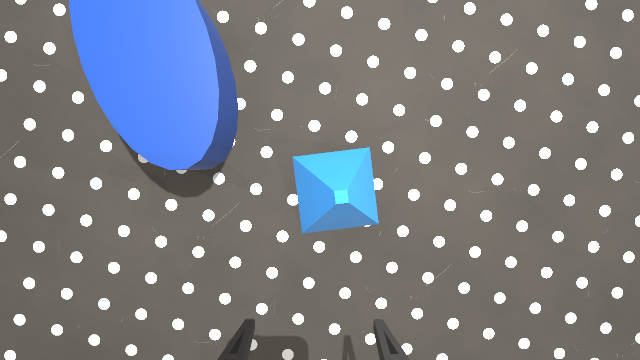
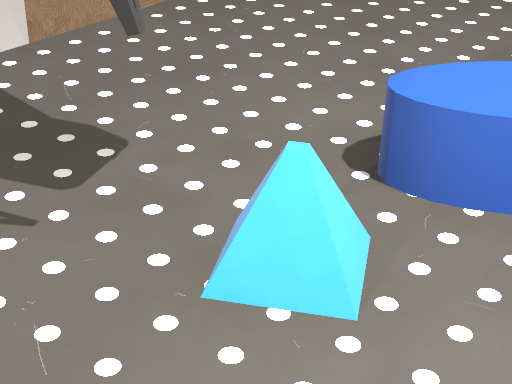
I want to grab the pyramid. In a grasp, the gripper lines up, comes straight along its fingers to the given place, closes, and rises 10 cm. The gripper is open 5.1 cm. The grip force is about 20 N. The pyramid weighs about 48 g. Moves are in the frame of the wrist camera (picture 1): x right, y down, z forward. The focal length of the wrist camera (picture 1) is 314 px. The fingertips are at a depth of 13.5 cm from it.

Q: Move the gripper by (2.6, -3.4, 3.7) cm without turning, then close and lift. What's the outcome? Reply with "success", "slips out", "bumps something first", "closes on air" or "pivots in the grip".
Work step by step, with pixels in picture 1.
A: Open fingertips: (316, 230) and (409, 231)
Their height above the table: 4.7 cm
Way in: clear.
Between the pads: nothing. They close 1.6 cm short of it.
Answer: closes on air
